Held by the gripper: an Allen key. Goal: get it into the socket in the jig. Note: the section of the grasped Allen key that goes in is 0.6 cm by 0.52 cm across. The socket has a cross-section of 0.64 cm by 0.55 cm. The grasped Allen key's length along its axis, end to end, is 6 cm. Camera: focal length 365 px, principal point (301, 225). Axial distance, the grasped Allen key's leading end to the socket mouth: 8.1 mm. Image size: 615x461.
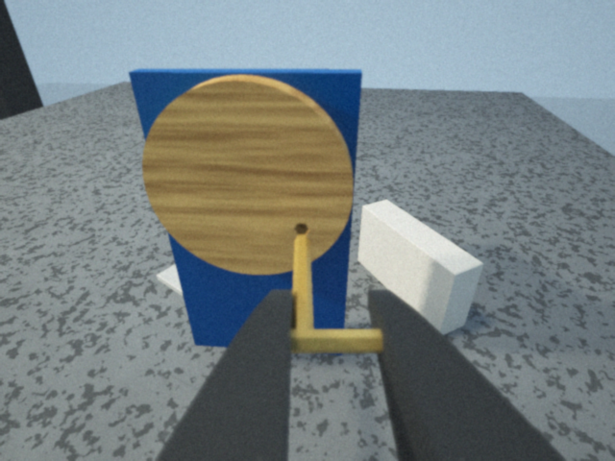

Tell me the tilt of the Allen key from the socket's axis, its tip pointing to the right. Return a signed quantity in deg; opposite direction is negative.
-4
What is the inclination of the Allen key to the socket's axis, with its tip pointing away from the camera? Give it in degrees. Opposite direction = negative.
+8
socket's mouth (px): (301, 229)
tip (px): (302, 240)
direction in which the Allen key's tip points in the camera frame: [0.00, -0.42, 0.91]
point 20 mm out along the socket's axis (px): (296, 258)
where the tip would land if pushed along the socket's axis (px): (303, 229)
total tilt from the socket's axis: 9 degrees
